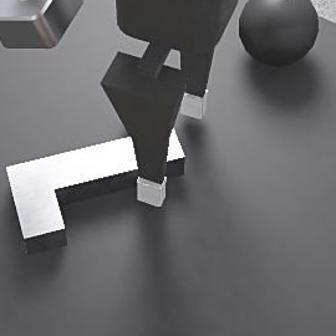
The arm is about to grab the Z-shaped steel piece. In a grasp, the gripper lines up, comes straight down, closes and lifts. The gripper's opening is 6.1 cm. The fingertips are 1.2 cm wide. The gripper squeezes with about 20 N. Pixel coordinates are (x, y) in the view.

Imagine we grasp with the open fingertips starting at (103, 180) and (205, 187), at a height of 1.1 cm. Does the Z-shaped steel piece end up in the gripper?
No
